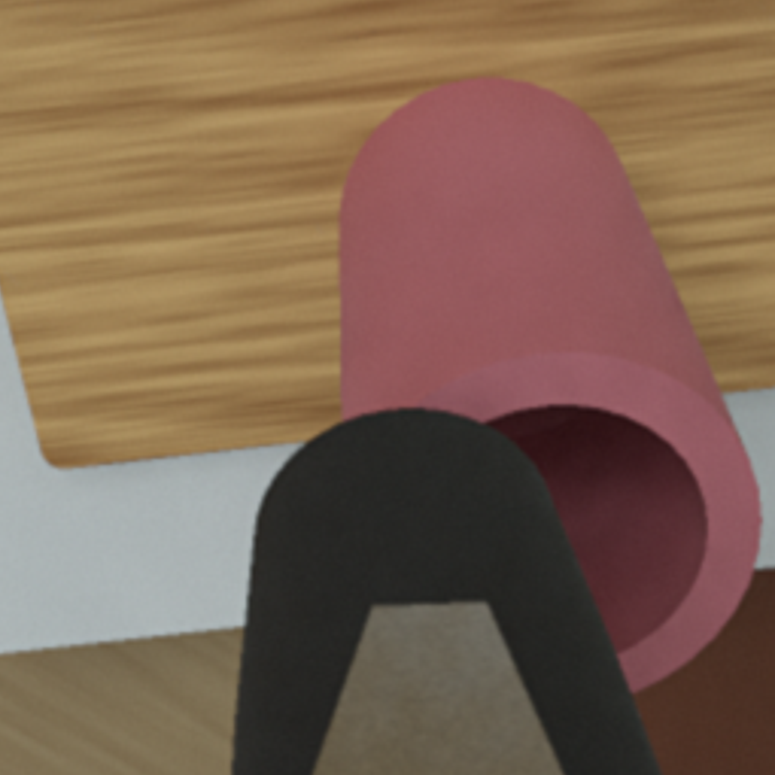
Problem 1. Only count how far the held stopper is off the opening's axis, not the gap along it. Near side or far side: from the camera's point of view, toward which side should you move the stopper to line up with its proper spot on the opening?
Far side

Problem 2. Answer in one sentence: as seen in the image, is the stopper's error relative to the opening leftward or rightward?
Its error is leftward.

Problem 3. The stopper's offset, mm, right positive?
-12.2 mm

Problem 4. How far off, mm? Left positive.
12.2 mm

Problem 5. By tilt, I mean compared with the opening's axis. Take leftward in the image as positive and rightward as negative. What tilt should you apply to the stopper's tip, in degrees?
-2°

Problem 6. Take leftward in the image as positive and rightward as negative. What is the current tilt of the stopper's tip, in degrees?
2°
